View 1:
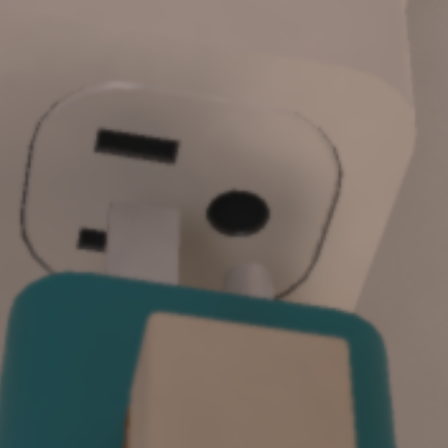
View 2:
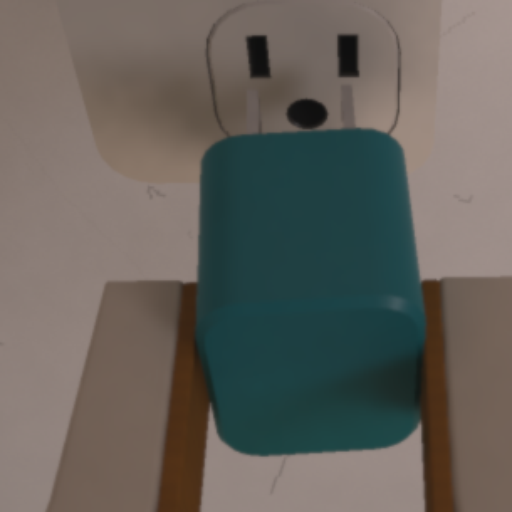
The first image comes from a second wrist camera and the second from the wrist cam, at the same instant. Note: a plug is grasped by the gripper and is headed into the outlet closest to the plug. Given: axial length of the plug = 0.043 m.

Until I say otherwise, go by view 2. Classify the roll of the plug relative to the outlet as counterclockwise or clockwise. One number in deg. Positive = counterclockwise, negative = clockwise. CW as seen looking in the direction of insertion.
0
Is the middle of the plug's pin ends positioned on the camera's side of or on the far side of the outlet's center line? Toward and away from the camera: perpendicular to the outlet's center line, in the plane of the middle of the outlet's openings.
far side
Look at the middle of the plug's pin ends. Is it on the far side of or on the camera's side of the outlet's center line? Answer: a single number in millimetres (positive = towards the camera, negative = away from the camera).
-1.0
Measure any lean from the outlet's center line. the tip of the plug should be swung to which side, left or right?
right
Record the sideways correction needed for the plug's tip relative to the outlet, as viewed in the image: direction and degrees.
Right, 4°
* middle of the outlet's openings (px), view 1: (178, 204)
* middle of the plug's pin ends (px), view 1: (186, 269)
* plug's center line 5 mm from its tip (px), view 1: (186, 305)
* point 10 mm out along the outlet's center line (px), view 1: (176, 278)
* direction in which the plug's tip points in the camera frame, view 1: [-0.01, -0.76, 0.65]
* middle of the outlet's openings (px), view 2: (305, 84)
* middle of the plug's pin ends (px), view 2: (302, 129)
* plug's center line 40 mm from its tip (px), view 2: (314, 364)
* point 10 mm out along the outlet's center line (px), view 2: (303, 132)
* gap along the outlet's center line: 8.4 mm
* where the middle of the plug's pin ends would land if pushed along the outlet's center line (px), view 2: (303, 89)
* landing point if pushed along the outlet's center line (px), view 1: (188, 208)
